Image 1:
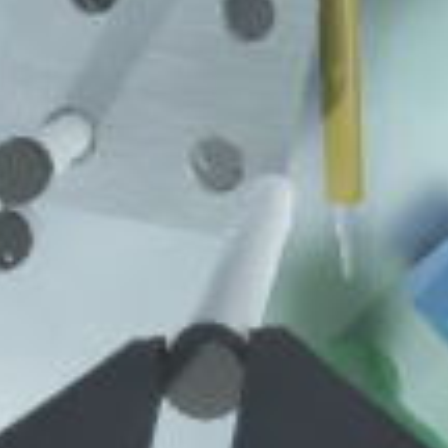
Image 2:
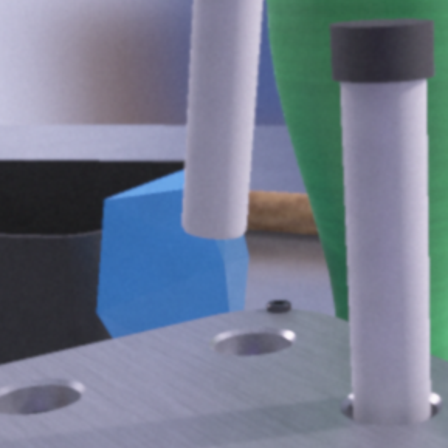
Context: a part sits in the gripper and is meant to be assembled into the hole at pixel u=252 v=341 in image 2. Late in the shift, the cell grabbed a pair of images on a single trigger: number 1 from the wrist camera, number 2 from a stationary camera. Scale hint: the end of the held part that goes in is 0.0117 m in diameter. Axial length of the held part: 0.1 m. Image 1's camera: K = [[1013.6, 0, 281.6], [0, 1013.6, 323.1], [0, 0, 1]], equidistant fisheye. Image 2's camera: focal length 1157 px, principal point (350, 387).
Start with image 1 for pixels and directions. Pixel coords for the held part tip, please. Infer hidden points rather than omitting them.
(273, 196)
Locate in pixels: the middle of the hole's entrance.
(217, 164)
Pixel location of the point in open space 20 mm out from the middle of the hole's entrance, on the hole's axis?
(212, 177)
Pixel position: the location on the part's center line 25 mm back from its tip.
(261, 228)
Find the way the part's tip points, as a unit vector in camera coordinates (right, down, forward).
[0.10, -0.40, 0.91]
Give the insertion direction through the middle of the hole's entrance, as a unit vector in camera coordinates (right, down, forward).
[0.00, -0.31, 0.95]
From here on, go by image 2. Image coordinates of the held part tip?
(213, 231)
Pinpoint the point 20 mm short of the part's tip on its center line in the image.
(220, 122)
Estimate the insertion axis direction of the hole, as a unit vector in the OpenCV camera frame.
[0.04, 0.93, 0.36]
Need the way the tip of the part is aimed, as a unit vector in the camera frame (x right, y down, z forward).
[-0.10, 0.93, 0.36]
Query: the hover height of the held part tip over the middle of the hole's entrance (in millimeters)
16.9
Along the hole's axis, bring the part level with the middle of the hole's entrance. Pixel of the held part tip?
(220, 318)
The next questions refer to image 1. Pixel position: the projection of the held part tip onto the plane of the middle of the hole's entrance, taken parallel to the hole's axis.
(273, 184)
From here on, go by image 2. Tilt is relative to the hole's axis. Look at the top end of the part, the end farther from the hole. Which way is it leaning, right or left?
Right
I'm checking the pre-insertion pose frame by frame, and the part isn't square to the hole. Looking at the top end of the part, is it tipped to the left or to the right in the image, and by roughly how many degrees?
To the right, about 8°
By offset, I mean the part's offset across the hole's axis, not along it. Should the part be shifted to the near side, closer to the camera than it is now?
Yes
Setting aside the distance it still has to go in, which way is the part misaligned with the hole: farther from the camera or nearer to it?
Farther
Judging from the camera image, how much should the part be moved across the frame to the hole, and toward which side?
5.5 mm toward the right
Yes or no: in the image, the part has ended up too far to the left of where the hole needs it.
Yes
